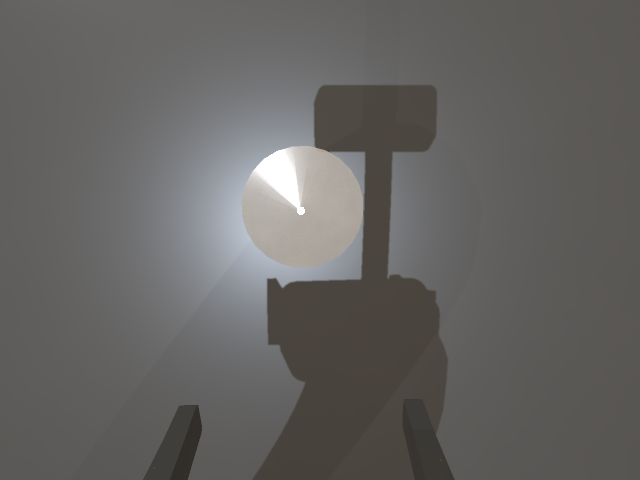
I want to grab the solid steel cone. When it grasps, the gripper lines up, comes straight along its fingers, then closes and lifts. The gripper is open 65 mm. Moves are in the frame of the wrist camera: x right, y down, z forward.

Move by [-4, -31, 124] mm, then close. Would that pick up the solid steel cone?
No.
